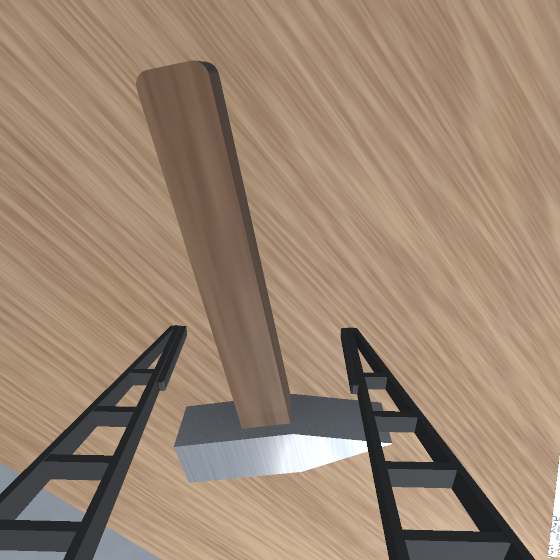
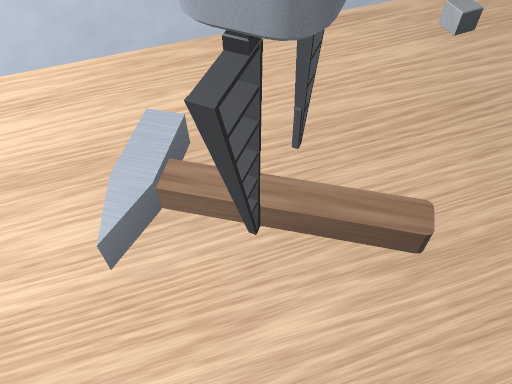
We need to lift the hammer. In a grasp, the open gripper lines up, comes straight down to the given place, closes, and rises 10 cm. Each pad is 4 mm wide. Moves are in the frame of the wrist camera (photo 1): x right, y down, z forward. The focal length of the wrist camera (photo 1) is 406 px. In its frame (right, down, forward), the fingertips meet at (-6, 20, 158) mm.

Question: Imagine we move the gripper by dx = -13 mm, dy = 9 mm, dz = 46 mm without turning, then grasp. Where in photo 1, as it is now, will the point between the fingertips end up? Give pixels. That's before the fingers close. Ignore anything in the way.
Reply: (242, 338)

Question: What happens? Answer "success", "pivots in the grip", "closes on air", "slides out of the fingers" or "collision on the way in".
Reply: pivots in the grip

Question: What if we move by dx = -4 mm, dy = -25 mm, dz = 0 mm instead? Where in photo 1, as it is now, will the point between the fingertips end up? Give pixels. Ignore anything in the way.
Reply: (252, 267)

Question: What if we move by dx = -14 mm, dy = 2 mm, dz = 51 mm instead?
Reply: (241, 322)

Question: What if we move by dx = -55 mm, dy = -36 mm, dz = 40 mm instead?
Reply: (154, 248)
